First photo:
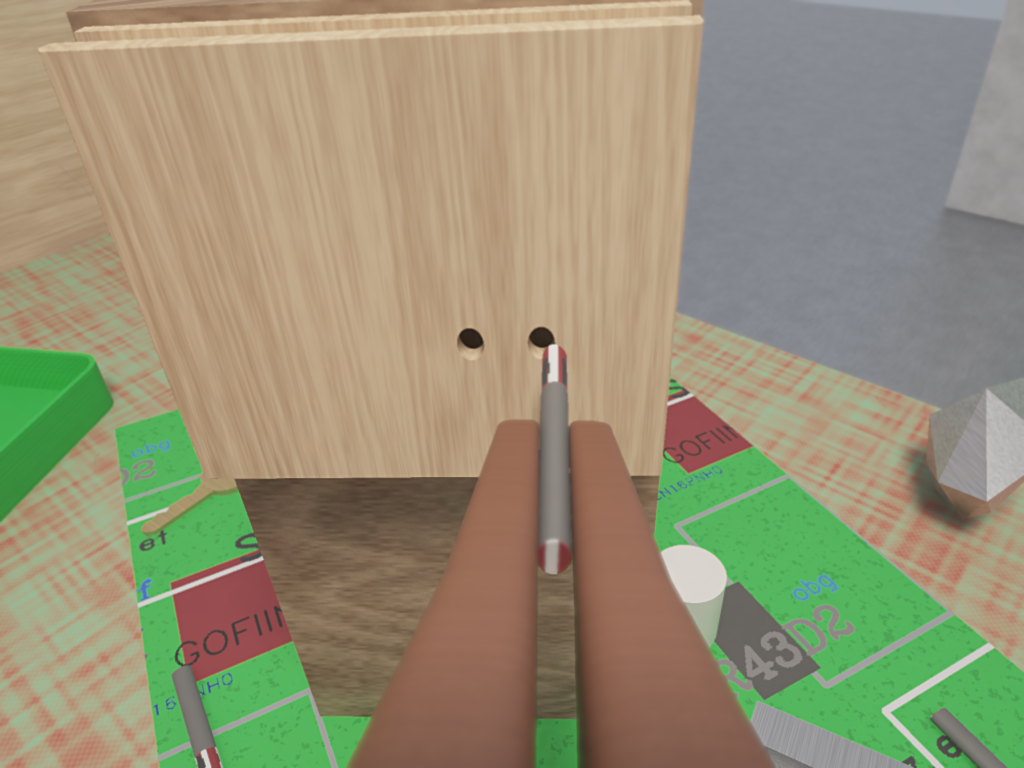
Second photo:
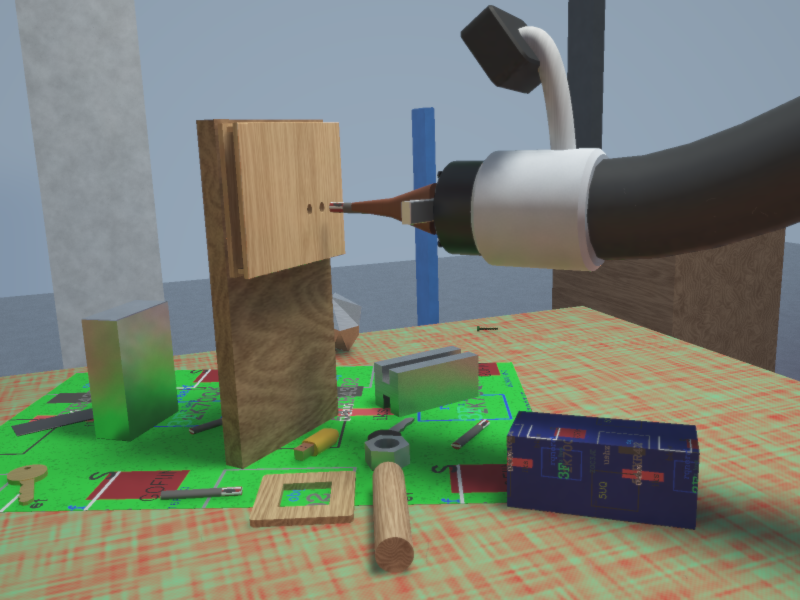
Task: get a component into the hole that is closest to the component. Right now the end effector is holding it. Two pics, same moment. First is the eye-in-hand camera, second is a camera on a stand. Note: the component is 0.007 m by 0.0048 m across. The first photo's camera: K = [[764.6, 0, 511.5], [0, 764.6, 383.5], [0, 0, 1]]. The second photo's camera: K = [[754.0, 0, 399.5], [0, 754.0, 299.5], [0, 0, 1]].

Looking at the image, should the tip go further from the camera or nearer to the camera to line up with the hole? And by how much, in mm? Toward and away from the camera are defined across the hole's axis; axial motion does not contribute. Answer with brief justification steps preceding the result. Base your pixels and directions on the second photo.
The second photo: tip at [331, 207], hole at [322, 207]
The first photo: tip at [554, 360], hole at [541, 342]
Let g be the gap along the axis, d the offset away from the second photo's camera, and s the offset downward in the second photo
s ≈ -0.2 mm
In the second photo it looks 6.1 mm out along the axis: 0.8 g + 0.59 d = 6.1
In the first photo it looks 2.5 mm across the axis (right is positive): 1.0 d - 0.07 s = 2.5
Solving: g = 5.8 mm, d = 2.5 mm
So: Nearer, 2.5 mm
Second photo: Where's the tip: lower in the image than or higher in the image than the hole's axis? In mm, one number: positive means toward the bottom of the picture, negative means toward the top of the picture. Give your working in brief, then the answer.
Tip at [331, 207], hole at [322, 207]
Gap along the axis ≈ 5.8 mm
Pushed straight in, it lands at [324, 207]
Its miss has a component of 0.3 px toward the top of the picture
Scale that way ≈ 1.48 px/mm
Offset = 0.3 / 1.48 = 0.2 mm
So: -0.2
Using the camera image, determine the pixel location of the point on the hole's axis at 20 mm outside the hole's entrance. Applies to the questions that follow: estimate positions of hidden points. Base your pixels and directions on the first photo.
[540, 407]
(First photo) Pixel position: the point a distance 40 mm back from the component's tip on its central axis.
[554, 519]
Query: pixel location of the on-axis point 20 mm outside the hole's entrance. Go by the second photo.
[346, 208]
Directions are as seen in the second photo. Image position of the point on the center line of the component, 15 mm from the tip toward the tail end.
[349, 208]
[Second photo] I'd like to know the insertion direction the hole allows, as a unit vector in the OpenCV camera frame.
[-0.86, -0.08, 0.50]
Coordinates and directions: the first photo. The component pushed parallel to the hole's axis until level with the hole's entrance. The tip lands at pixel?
[554, 342]
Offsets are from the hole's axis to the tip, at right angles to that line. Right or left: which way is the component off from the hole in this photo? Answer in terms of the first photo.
It's off to the right.
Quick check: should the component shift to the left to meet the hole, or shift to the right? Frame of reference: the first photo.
It should shift to the left.
